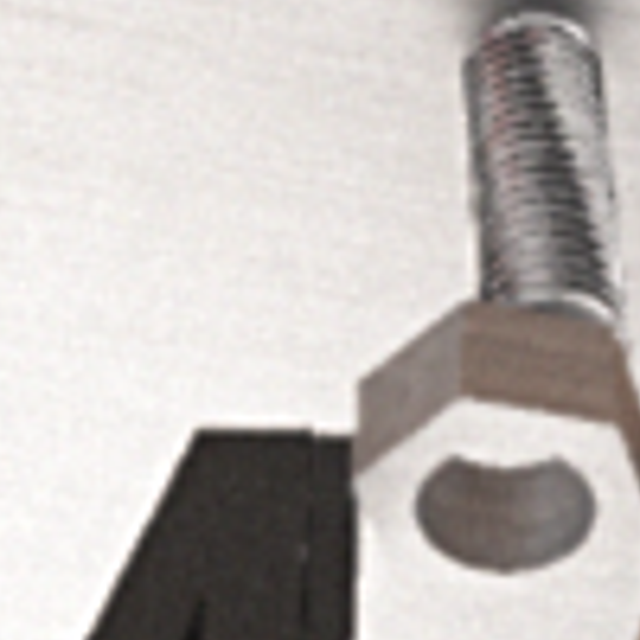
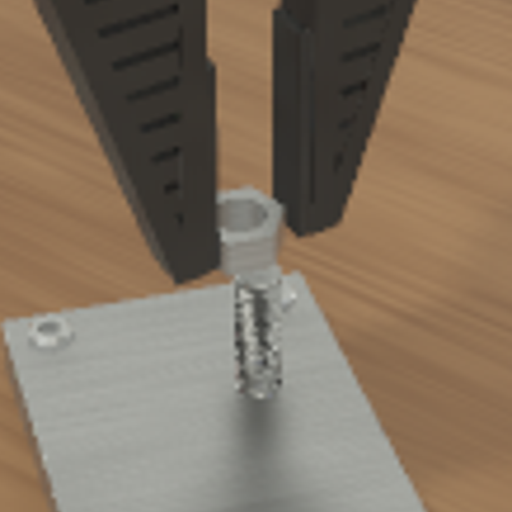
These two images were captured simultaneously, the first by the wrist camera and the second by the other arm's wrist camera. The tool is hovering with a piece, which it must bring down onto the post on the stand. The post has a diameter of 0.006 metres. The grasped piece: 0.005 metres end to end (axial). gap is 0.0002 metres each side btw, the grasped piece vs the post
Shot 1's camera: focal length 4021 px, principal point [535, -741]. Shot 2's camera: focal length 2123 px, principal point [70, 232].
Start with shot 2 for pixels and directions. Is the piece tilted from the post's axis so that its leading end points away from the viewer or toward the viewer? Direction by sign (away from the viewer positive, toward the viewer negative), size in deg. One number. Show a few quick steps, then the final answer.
Leading end at [240, 248]
10 mm back along its center line: [239, 181]
If it were straight, that would be at [239, 177]
The difference has a component of 3.9 px toward the viewer
At about 4.7 px/mm, that's 3.9 / 4.7 = 0.8 mm
Its back end leans asin(0.8 / 10) = 5° that way, so its leading end points away from the viewer
Answer: 5
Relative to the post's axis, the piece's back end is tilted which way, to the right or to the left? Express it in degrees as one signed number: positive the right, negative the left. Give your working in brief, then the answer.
Leading end at [240, 248]
10 mm back along its center line: [239, 181]
If it were straight, that would be at [239, 177]
The difference has a component of 0.7 px to the left
At about 8.58 px/mm, that's 0.7 / 8.58 = 0.1 mm
Its back end leans asin(0.1 / 10) = 1° that way, so its leading end points to the right
Answer: -1
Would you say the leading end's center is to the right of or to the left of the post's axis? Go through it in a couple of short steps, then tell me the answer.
Leading end at [240, 248], post at [257, 271]
Gap along the axis ≈ 3.4 mm
Pushed straight on, it lands at [240, 272]
Its miss has a component of 17.5 px to the left
Scale that way ≈ 8.32 px/mm
Offset = 17.5 / 8.32 = 2.1 mm
Answer: left
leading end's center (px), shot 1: [506, 401]
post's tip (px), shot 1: [552, 356]
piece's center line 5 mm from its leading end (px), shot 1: [505, 507]
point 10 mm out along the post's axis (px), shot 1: [567, 552]
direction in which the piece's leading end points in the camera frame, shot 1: [0.00, -0.50, 0.87]
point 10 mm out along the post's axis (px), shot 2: [257, 201]
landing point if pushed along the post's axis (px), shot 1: [502, 337]
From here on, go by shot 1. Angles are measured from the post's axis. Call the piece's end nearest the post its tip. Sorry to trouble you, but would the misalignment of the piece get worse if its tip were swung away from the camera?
No
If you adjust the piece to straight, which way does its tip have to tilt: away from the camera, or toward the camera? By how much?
Away from the camera, 4 degrees
